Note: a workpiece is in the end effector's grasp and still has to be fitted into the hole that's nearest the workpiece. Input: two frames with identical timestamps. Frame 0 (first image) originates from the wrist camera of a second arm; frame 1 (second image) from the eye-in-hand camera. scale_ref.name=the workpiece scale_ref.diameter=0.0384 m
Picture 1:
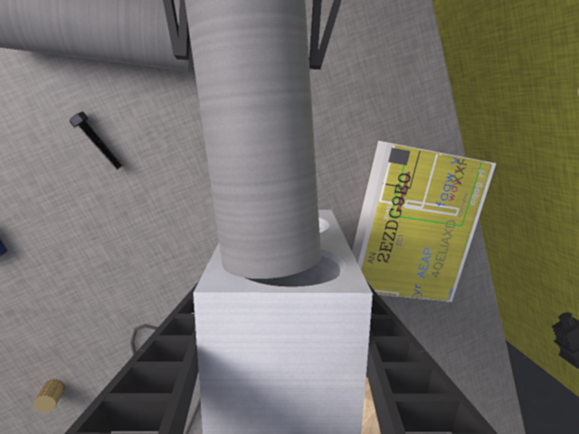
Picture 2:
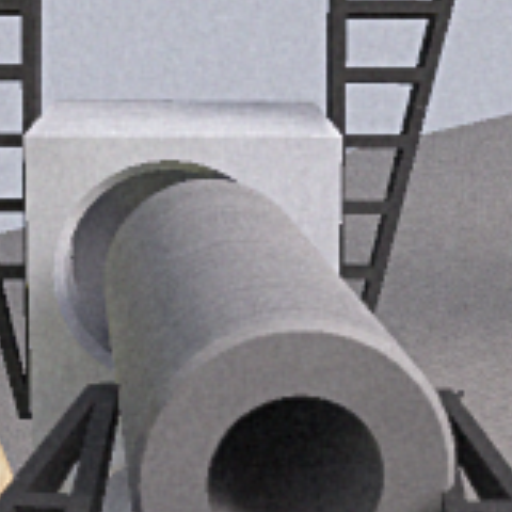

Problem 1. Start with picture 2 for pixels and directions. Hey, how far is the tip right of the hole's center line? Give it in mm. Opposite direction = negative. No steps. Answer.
+7.0
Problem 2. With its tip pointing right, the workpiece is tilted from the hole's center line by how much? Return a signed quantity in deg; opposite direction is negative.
-5.3
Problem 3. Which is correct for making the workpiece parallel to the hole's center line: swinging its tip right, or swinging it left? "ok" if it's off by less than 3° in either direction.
Right
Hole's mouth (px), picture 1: (289, 263)
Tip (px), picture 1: (271, 257)
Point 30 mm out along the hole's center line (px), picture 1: (290, 186)
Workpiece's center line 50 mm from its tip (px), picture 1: (258, 125)
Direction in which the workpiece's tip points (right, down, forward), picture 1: [0.08, 0.95, 0.28]
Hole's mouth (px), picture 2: (169, 274)
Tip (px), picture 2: (207, 281)
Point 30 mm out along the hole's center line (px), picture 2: (167, 317)
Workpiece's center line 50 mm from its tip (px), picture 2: (241, 358)
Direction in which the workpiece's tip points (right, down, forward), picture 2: [-0.13, -0.22, 0.97]
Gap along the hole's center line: 1.9 mm
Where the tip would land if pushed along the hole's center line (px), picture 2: (207, 278)
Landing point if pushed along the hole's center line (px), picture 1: (271, 262)
